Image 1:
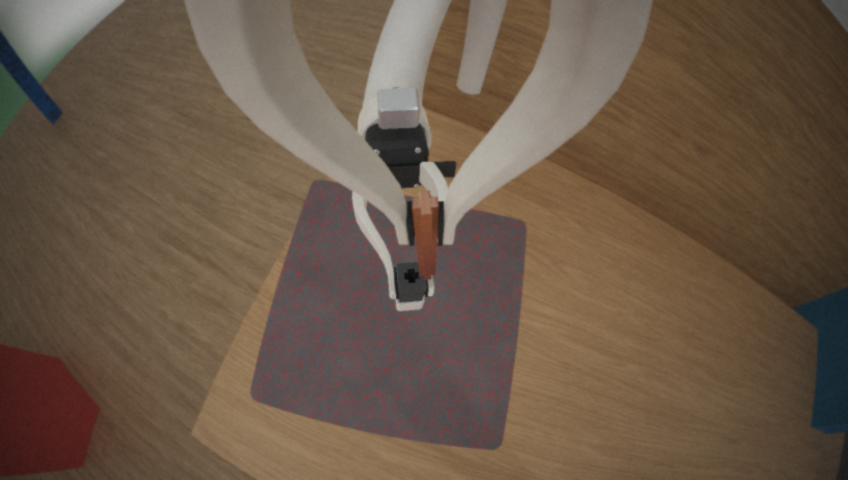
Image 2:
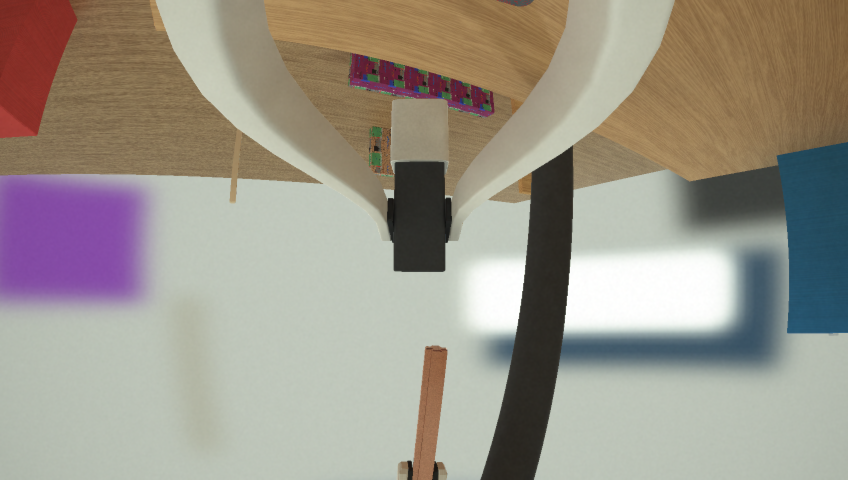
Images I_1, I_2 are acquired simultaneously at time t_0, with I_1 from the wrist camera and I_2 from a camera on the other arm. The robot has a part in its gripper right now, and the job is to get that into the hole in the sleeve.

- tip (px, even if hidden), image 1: [427, 272]
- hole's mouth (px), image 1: [411, 275]
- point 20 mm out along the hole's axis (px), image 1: [413, 265]
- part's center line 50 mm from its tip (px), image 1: [426, 235]
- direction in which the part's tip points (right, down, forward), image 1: [0.02, 0.37, 0.93]
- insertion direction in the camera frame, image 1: [-0.08, 0.38, 0.92]
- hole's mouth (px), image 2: [419, 271]
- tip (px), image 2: [436, 347]
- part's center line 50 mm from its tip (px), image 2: [423, 461]
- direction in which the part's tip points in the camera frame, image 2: [0.09, -0.99, 0.08]
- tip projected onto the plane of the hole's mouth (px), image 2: [436, 271]
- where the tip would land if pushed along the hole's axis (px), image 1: [423, 286]
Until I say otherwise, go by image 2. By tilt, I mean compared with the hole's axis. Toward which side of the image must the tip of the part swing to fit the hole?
Left
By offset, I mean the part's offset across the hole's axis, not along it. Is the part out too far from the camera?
Yes
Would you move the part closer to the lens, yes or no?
Yes
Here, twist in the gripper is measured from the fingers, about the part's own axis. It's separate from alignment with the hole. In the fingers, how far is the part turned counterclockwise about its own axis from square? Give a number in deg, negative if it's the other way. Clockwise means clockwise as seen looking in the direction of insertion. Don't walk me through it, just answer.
+4
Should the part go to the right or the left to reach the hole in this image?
The left
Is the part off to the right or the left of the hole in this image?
The right
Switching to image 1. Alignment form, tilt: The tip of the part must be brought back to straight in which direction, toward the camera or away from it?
The tip must be brought back 2° toward the camera.
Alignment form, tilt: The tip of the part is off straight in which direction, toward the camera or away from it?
The tip is off straight by 2° away from the camera.
